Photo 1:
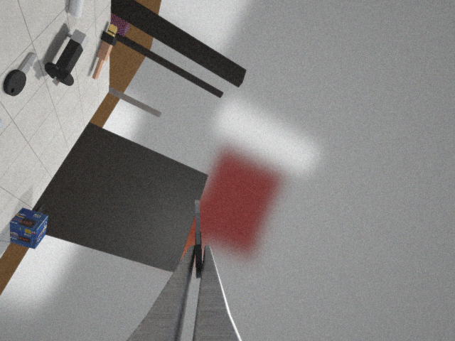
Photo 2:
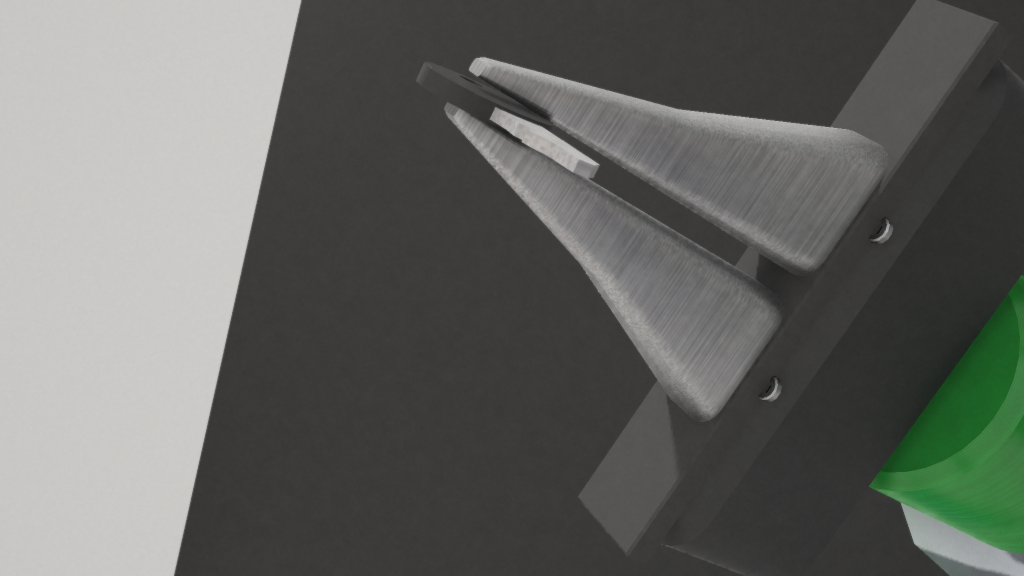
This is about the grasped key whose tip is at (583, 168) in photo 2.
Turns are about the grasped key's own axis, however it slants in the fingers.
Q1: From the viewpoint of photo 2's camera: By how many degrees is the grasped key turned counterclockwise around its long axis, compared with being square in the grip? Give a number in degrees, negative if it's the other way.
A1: +7
